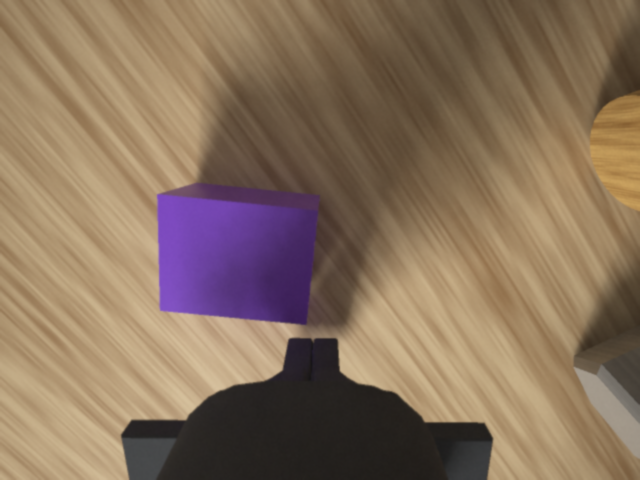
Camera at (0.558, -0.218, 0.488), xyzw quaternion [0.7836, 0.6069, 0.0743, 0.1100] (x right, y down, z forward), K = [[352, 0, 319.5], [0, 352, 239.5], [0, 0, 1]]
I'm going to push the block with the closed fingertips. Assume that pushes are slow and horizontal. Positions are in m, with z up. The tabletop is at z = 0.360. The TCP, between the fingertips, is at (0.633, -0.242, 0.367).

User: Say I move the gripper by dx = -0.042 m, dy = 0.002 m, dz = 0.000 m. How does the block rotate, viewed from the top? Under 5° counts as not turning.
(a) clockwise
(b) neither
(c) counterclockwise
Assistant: c

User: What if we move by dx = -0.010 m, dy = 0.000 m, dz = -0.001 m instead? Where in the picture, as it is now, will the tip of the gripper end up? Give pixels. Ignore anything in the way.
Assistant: (306, 330)

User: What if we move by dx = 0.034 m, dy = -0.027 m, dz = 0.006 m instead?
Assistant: (269, 449)
